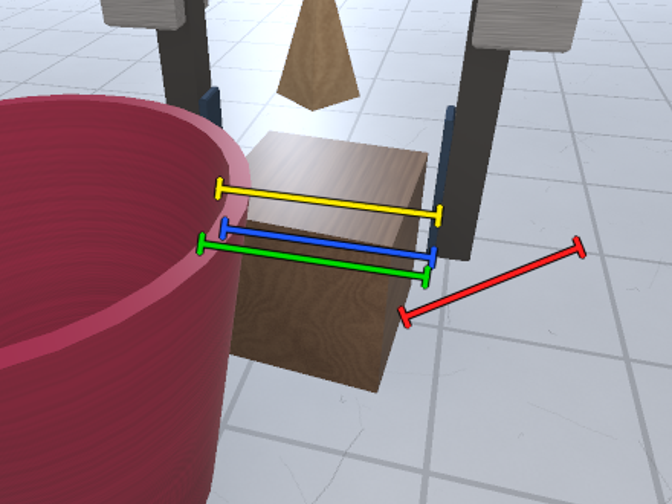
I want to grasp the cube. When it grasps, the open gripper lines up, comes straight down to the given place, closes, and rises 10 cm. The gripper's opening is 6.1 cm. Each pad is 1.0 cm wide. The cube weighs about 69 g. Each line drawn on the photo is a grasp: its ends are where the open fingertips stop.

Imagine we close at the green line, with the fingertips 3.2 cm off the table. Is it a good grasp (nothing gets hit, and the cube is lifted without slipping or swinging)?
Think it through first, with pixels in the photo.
Open fingertips: [200, 243] and [426, 277]
Way in: clear.
The fingers overlap it by 1.7 cm from their tips.
Width at the pads: 4.8 cm
Once gripped, the pads press on it head-on.
Weight: about 69 g
Center of mass: [319, 253], 1.4 cm horizontally from the middle of where it's gripped
The pads can hold that.
Answer: Yes.
